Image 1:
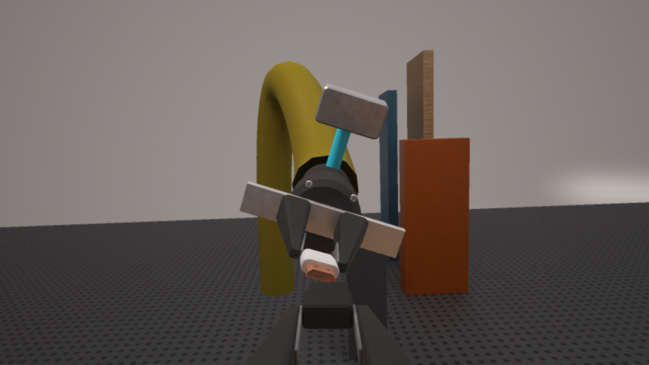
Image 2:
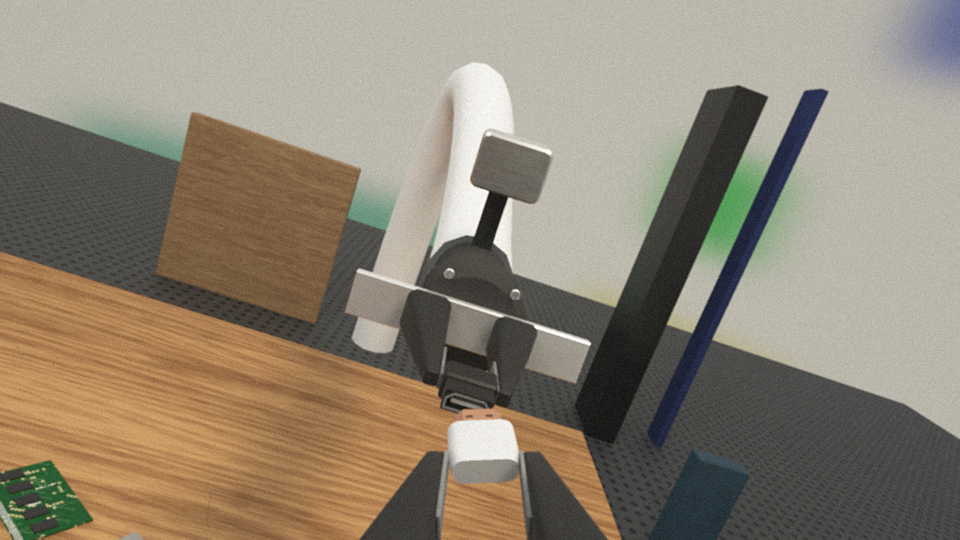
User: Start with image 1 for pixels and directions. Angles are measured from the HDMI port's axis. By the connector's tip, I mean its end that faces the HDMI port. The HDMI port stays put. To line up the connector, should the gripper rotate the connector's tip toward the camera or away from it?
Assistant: Rotate the tip 4.9° away from the camera.

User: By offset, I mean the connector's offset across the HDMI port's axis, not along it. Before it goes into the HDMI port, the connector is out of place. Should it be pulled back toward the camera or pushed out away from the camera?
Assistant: Pushed out

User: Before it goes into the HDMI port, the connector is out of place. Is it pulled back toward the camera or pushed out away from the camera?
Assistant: Pulled back

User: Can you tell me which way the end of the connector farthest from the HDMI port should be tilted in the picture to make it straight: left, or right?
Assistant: Right

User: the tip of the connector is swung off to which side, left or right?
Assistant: right

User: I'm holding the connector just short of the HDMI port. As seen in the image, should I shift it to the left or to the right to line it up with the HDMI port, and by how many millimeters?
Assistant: To the right, 3.3 mm

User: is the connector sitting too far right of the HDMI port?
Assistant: no
